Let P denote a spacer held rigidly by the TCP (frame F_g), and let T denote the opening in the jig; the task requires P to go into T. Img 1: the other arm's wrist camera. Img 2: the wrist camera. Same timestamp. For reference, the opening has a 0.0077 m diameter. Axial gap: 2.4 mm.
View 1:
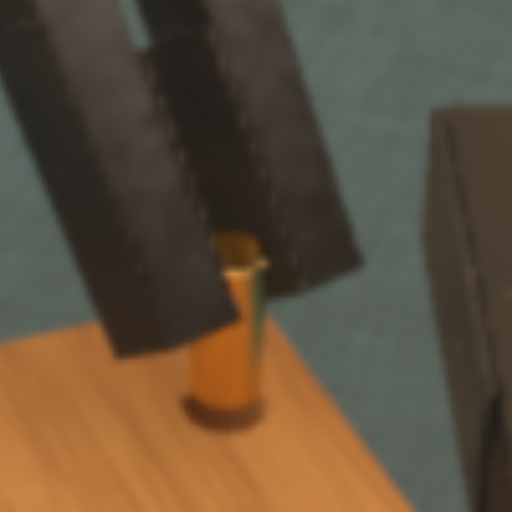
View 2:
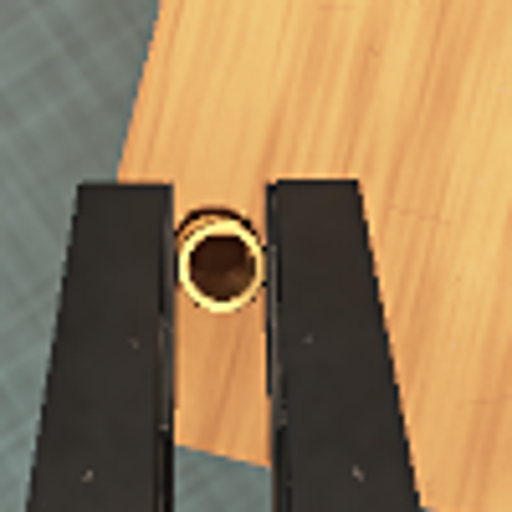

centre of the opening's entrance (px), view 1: (225, 404)
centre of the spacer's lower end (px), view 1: (225, 383)
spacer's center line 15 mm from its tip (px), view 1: (229, 251)
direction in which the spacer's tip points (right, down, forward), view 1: [0.00, 0.88, 0.47]
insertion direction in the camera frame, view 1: [-0.01, 0.90, 0.43]
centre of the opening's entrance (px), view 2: (214, 254)
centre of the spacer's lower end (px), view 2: (214, 257)
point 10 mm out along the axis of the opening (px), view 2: (214, 264)
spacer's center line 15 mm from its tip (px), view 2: (221, 266)
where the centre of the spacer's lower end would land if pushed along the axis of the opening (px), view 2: (214, 255)
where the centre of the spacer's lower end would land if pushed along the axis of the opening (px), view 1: (224, 404)
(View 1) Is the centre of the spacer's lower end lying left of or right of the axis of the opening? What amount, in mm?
left, 0.1 mm
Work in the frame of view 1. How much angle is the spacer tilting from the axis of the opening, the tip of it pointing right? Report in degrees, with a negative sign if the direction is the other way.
0
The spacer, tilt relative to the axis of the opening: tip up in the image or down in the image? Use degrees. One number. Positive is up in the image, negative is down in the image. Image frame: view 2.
-2
